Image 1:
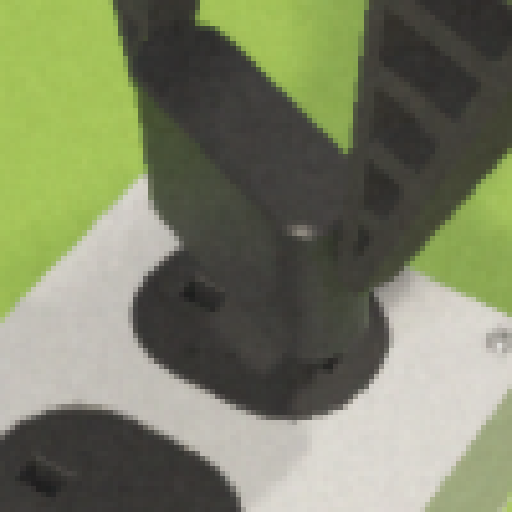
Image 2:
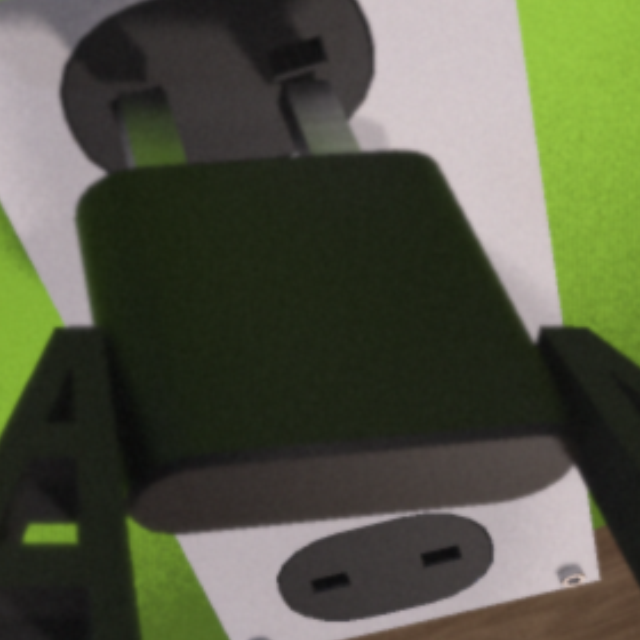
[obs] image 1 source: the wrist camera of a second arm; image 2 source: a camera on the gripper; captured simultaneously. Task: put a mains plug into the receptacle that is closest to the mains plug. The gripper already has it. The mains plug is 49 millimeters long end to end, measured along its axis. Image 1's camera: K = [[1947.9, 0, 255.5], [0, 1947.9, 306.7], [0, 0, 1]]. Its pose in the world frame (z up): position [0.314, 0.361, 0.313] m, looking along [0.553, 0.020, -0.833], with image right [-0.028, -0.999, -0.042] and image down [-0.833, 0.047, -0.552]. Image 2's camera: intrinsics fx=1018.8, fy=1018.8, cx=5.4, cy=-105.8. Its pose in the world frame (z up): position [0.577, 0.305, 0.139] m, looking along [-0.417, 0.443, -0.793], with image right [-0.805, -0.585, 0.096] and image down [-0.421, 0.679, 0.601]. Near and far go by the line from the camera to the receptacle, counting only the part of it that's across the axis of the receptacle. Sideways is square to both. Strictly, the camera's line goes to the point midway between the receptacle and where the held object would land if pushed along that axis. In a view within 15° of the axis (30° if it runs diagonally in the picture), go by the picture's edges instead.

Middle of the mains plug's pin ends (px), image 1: (260, 316)
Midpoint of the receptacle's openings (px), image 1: (260, 322)
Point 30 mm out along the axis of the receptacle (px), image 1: (268, 194)
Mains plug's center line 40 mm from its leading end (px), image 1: (250, 162)
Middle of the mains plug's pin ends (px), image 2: (221, 94)
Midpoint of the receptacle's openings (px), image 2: (217, 83)
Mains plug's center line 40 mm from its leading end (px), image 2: (324, 389)
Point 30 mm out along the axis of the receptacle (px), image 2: (280, 262)
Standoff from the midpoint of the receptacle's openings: 2 mm
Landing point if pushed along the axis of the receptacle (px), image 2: (218, 84)
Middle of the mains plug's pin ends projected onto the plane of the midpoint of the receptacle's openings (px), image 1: (259, 323)

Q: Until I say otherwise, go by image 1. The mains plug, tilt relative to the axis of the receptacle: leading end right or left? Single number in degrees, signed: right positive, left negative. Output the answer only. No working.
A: 4

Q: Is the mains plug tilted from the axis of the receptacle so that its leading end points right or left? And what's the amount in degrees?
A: Right, 4 deg

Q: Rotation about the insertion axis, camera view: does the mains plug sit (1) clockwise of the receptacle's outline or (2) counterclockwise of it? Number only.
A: 1

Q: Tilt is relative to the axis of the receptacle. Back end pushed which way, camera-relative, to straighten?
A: Away from the camera.
